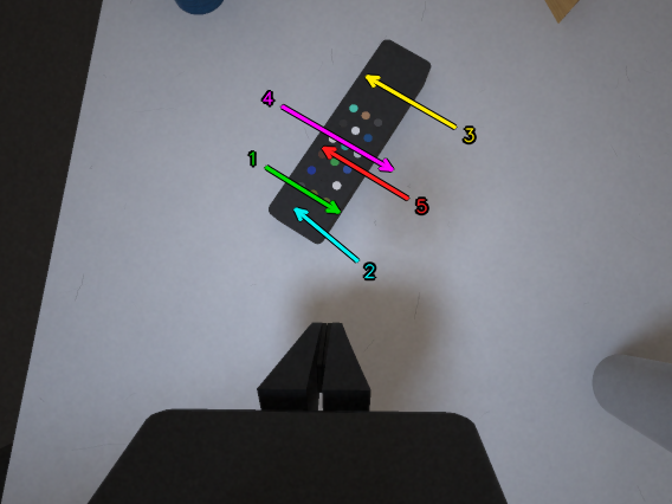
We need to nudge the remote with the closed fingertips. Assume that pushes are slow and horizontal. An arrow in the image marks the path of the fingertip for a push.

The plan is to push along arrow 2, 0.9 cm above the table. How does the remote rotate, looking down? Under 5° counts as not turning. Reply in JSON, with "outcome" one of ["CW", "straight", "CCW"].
{"outcome": "CW"}
